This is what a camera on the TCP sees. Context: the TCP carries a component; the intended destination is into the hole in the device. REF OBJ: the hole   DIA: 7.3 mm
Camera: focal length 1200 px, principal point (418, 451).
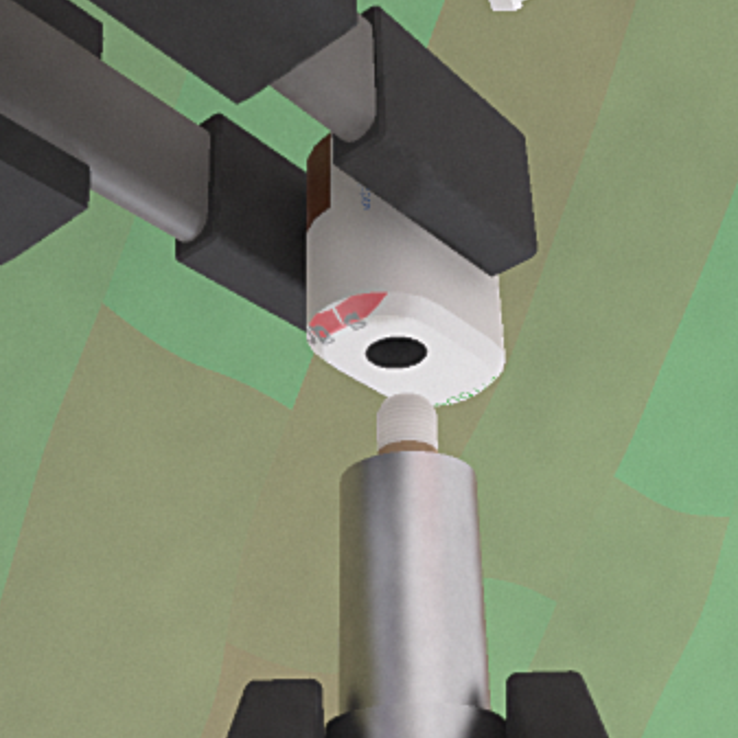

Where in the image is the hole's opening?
(396, 353)
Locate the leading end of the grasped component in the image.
(406, 404)
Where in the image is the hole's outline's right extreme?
(427, 351)
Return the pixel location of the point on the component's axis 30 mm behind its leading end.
(413, 674)
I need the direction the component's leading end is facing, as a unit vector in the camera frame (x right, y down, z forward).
[-0.03, -0.90, 0.44]
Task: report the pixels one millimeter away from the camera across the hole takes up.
4.5
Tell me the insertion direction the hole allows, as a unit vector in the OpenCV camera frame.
[-0.04, -0.89, 0.45]
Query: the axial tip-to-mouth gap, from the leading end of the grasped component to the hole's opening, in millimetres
10 mm
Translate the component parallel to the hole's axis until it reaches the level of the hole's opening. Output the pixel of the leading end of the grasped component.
(403, 327)
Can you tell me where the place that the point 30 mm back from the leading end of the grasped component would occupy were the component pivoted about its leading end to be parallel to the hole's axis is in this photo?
(417, 673)
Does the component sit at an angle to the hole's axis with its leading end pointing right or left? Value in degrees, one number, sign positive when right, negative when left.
1
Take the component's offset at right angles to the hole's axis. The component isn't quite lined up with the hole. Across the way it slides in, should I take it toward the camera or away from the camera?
away
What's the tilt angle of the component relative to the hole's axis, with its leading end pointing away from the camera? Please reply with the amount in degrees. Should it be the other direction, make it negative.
-1
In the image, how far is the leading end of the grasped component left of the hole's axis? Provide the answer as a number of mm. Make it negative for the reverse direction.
-1
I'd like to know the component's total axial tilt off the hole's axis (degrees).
1 degree
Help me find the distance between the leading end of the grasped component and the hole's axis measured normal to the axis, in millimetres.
6 mm
